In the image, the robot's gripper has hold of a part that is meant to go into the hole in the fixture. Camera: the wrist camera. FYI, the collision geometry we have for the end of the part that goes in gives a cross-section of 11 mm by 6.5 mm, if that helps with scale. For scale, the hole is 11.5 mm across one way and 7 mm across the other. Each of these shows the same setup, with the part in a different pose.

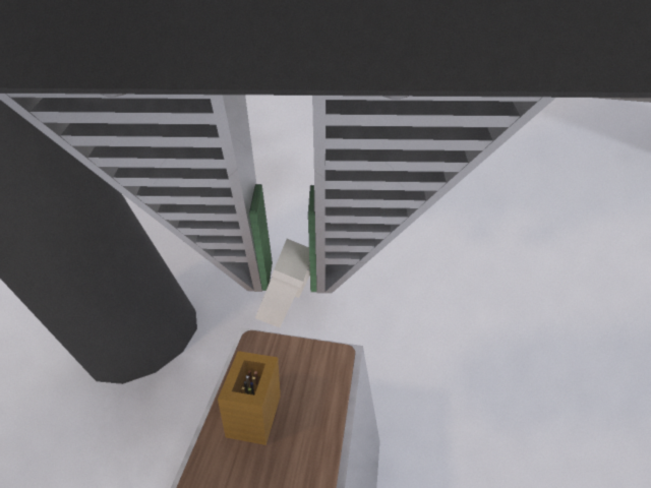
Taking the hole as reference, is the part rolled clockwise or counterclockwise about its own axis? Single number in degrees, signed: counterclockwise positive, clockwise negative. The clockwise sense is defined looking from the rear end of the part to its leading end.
0
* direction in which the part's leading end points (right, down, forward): [-0.34, 0.74, 0.58]

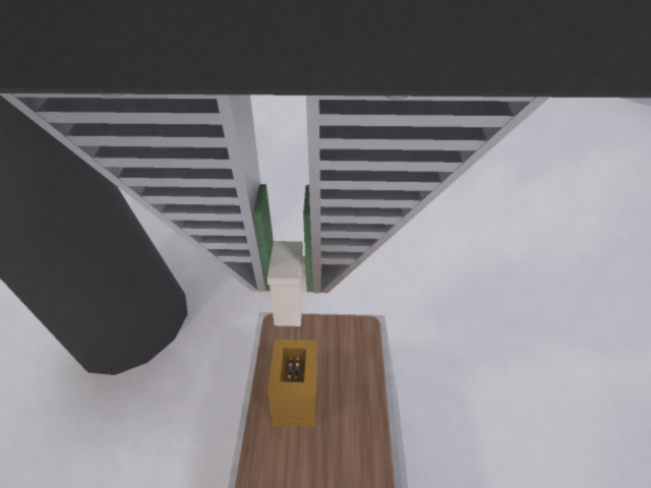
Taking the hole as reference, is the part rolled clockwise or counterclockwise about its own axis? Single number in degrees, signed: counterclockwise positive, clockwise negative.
0
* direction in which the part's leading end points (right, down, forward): [0.01, 0.76, 0.65]

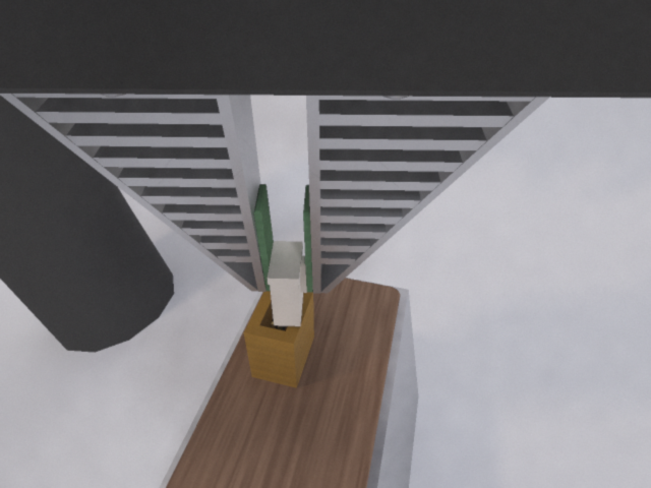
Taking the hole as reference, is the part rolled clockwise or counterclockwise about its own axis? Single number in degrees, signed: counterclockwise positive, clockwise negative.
13
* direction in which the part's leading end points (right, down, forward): [0.01, 0.76, 0.65]

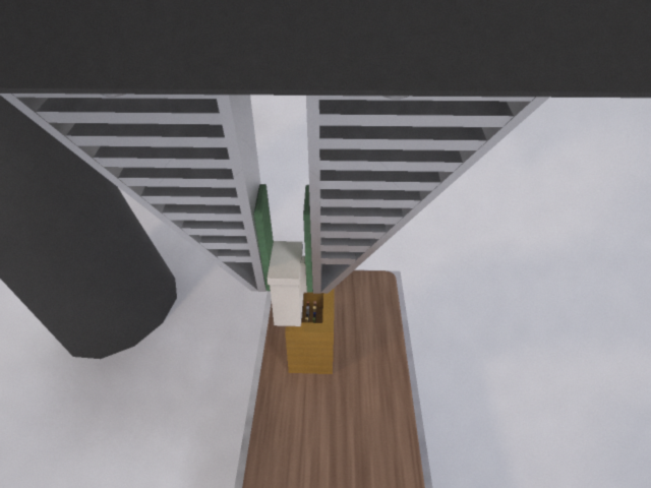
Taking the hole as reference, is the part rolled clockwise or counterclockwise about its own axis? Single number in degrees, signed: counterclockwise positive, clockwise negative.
0
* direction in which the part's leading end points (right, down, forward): [0.01, 0.76, 0.65]

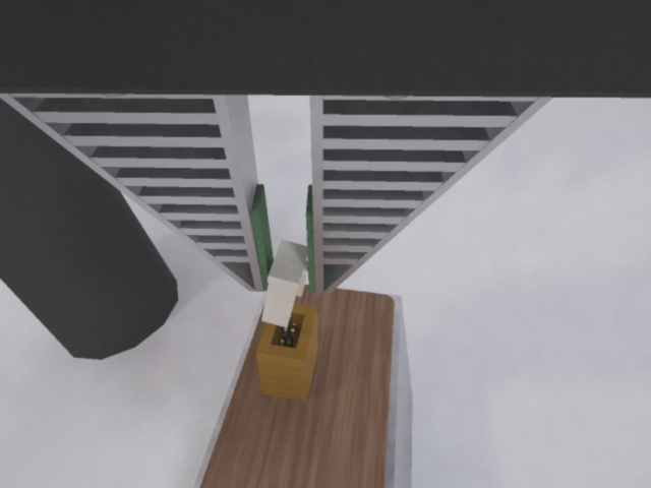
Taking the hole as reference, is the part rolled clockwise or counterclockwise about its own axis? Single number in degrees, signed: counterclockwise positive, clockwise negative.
0
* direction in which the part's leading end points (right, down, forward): [-0.19, 0.72, 0.66]

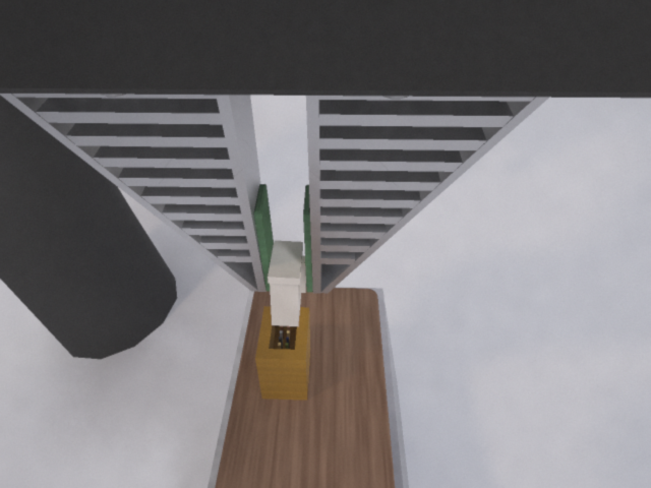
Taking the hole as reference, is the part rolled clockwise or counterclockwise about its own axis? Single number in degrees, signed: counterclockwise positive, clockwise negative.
0
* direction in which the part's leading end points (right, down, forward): [-0.03, 0.77, 0.64]

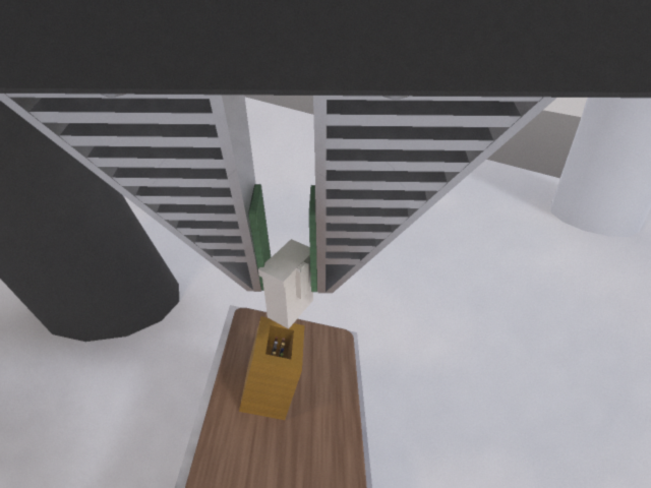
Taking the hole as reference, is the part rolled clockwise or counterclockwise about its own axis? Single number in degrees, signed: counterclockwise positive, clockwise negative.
-31
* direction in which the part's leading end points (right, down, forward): [0.01, 0.76, 0.65]

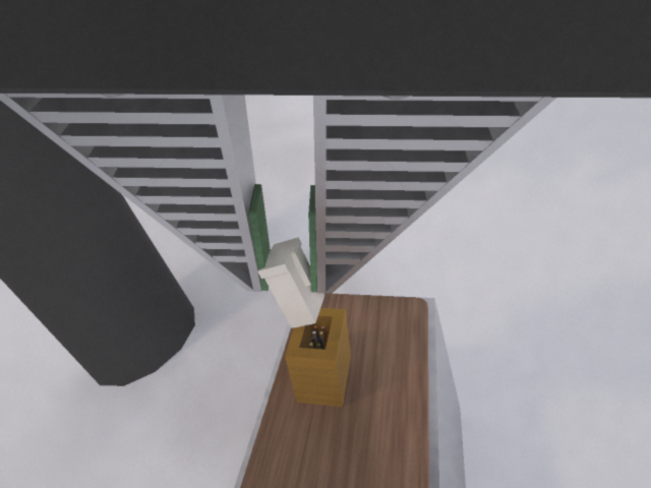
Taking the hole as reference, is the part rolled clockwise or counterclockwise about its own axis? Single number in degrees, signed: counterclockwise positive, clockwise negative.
1
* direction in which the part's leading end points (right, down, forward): [0.40, 0.84, 0.37]
